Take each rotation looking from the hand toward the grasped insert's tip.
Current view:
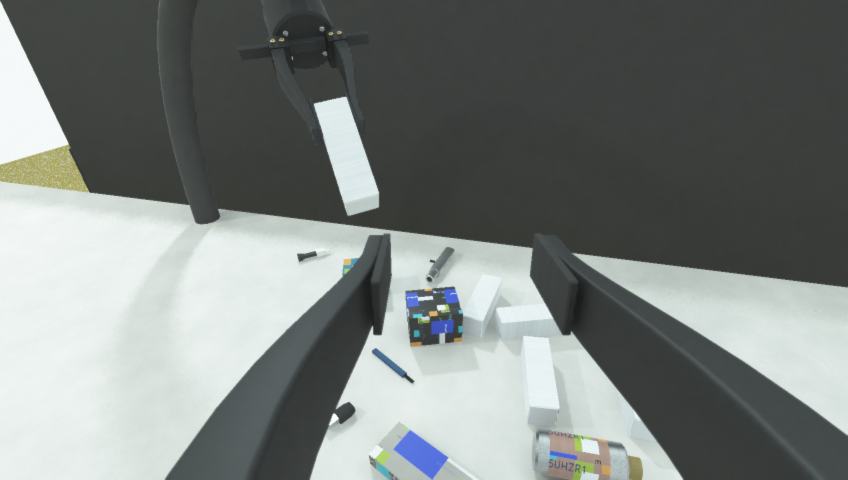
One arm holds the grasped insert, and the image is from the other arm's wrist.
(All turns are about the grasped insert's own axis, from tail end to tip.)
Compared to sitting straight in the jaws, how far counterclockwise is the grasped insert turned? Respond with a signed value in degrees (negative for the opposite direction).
-5
